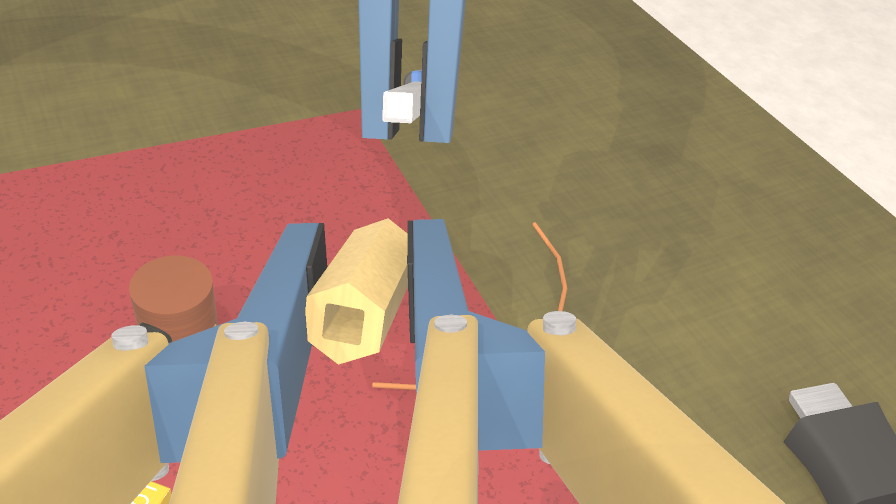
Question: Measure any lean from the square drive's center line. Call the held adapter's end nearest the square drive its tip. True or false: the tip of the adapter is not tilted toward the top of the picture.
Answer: False
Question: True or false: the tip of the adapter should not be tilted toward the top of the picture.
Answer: True
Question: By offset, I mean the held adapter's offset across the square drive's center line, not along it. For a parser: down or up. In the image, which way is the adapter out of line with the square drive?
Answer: down
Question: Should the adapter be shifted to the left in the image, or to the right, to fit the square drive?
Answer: It should be shifted to the right.
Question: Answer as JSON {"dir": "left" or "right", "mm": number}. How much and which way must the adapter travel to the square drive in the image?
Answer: {"dir": "right", "mm": 2.1}
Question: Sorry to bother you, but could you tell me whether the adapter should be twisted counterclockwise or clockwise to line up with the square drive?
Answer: Counterclockwise
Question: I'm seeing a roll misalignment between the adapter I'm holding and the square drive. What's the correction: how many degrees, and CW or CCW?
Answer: 6° CCW
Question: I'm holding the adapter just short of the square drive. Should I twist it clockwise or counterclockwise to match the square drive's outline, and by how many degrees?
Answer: Counterclockwise, 6 degrees.
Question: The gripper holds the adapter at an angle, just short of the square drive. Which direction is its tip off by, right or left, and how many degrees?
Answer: Right, 4 degrees
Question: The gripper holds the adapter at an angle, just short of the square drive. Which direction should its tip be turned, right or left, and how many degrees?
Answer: Left, 4 degrees
